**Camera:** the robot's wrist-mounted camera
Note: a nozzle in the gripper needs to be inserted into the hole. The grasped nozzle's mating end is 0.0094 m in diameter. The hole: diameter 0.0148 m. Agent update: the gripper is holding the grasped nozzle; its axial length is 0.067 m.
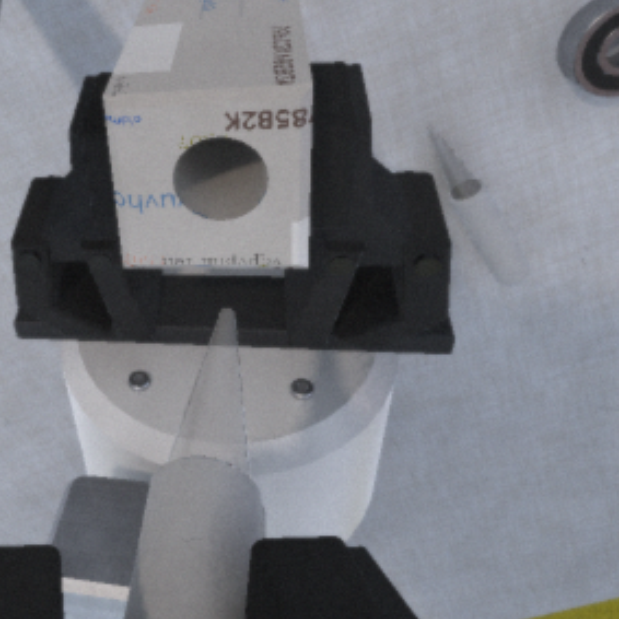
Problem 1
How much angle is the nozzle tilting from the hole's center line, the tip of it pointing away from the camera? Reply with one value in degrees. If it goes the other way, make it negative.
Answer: -4.5
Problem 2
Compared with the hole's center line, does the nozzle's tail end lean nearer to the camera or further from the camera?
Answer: Further
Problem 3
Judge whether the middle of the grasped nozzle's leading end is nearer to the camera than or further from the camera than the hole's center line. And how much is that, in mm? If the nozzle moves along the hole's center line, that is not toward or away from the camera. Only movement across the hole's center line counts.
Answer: 4.5 mm further
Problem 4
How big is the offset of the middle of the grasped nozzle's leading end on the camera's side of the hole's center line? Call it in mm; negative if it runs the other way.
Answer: -4.5
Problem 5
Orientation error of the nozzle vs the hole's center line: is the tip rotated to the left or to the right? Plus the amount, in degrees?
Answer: 2.7° right
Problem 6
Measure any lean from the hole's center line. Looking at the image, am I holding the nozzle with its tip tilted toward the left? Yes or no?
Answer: No
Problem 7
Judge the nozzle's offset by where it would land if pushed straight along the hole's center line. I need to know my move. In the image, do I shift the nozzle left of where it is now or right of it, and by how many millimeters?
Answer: Left of it, 2.4 mm
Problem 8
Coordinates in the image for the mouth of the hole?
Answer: (219, 180)
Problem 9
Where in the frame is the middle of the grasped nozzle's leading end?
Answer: (227, 313)
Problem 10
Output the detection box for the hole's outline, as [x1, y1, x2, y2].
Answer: [172, 137, 268, 220]
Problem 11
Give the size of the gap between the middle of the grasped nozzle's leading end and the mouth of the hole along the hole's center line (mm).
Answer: 28.5
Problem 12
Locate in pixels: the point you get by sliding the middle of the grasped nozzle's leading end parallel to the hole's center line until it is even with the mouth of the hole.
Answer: (233, 206)
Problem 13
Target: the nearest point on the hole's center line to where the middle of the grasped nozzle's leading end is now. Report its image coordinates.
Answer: (211, 283)
